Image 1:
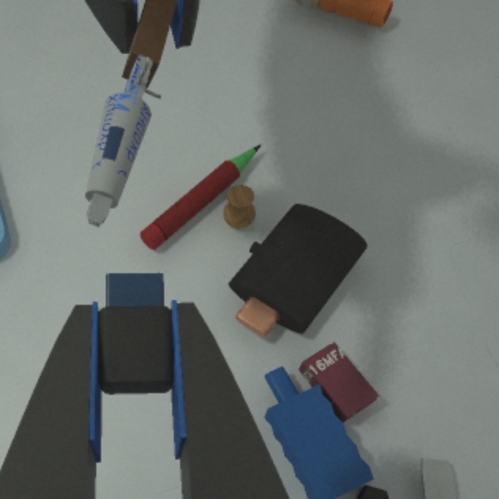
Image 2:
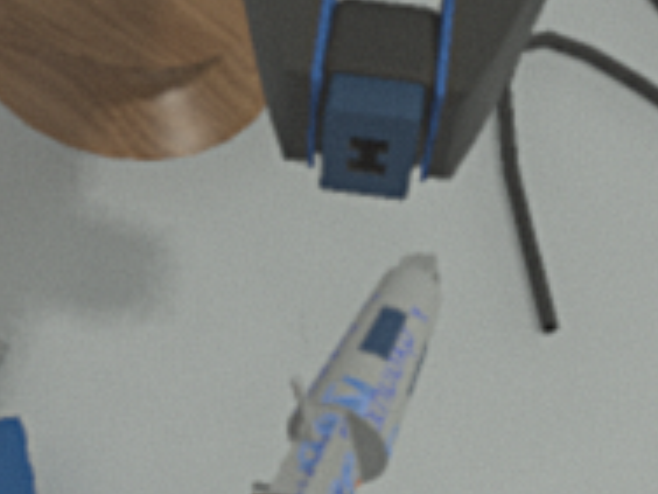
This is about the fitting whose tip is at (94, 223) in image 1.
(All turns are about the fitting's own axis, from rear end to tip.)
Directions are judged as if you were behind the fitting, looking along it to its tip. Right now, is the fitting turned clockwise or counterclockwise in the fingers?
Counterclockwise
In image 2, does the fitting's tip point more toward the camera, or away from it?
Away
